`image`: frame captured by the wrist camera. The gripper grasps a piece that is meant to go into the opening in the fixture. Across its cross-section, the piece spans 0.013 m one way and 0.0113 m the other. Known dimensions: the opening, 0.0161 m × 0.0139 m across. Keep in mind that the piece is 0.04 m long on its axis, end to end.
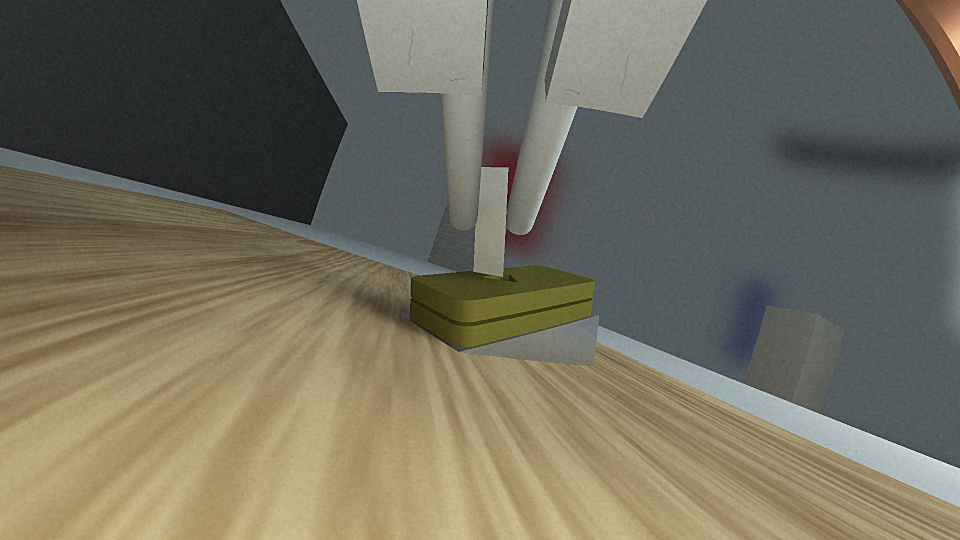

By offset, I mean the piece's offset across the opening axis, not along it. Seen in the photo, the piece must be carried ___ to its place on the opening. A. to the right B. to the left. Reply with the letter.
A
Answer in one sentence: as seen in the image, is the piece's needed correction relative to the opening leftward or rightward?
Its needed correction is rightward.
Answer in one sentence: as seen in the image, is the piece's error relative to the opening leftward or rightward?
Its error is leftward.
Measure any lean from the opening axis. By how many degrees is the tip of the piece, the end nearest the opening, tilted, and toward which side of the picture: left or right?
2° to the right
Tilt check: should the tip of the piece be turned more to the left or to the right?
left
